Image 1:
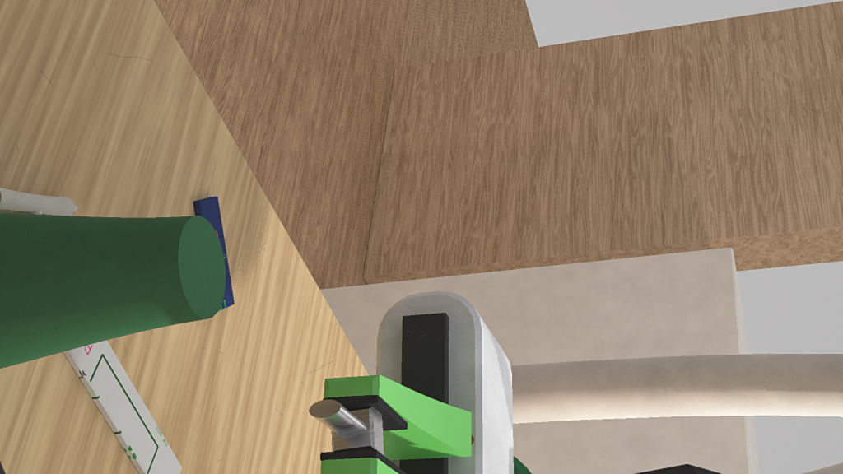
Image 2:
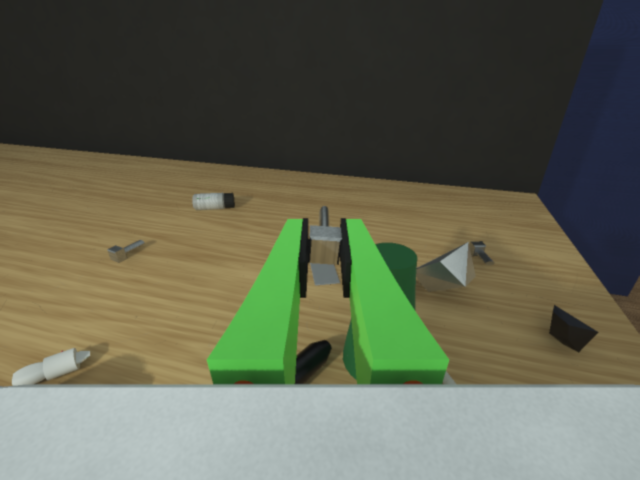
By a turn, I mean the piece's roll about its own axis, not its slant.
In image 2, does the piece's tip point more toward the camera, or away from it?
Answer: away

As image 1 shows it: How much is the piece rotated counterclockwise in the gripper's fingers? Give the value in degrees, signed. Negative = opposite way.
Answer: +5

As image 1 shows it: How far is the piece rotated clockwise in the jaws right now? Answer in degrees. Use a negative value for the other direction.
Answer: -5

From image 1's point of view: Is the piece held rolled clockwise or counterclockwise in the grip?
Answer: counterclockwise
